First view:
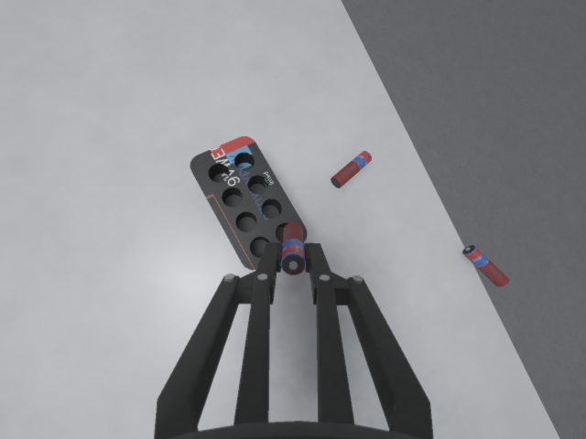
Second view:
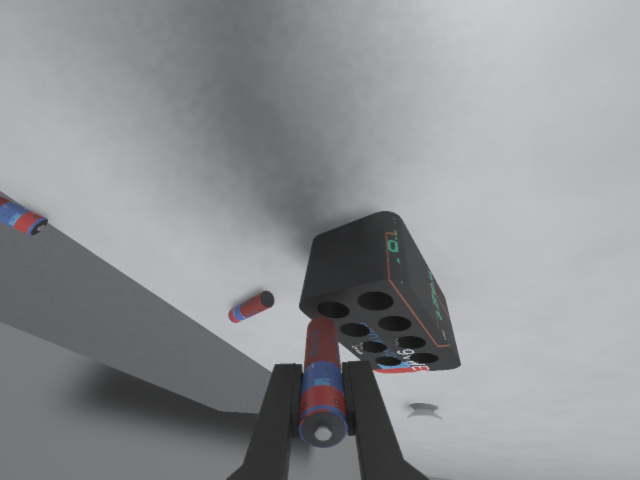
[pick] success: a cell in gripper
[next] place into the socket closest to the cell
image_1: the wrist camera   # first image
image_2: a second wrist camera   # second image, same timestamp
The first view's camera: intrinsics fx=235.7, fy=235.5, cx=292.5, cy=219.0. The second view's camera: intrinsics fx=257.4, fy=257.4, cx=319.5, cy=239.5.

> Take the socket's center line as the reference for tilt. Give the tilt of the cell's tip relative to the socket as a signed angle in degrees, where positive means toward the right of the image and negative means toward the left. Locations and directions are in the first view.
+8°
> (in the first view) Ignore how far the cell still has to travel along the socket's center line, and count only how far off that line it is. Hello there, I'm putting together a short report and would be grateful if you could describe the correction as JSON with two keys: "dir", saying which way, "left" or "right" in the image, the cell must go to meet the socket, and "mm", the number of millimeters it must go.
{"dir": "left", "mm": 4.4}
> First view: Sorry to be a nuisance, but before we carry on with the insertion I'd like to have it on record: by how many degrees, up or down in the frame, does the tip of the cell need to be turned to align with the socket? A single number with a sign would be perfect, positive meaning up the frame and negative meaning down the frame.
-31°
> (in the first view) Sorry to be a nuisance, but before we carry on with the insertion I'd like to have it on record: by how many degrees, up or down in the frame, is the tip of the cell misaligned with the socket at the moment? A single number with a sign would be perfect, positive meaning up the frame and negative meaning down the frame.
+31°
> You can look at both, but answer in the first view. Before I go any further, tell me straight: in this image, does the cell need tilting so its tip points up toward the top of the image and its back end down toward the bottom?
No
